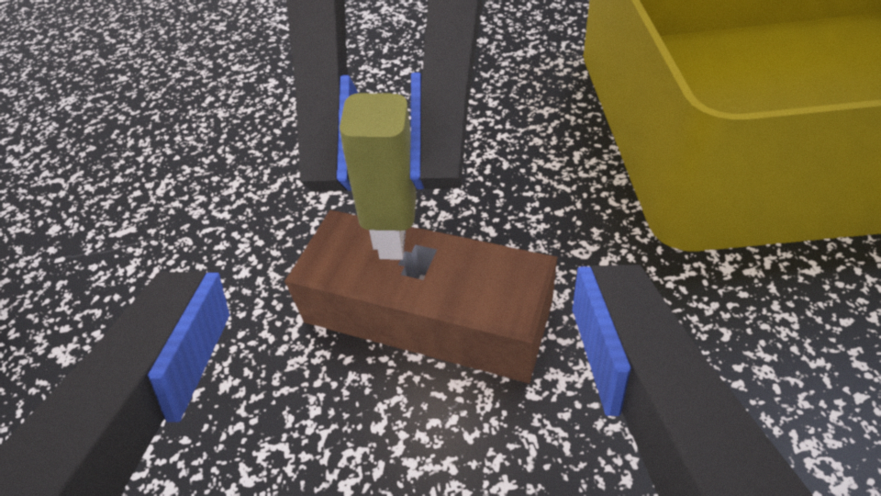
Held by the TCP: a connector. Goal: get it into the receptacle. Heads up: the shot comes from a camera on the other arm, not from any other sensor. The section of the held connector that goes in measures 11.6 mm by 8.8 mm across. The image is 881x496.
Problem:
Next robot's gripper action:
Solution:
Swing the connector's top 2° left and 6° away from the camera, pivoting on its bottom. Roll it 16° clockwise, as seen from its top. Shift the connector 0.64 cm right and 0.14 cm towards the camera. Then guide it straight in.
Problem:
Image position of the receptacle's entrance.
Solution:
[419, 262]
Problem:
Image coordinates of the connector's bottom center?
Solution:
[393, 243]
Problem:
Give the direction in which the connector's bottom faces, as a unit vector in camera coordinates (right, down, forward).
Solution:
[0.03, 0.58, 0.82]
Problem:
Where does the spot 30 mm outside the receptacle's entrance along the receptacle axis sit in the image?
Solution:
[406, 189]
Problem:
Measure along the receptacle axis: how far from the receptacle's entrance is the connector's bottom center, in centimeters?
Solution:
0.89 cm
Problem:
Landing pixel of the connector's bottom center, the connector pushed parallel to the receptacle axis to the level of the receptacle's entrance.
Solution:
[397, 262]
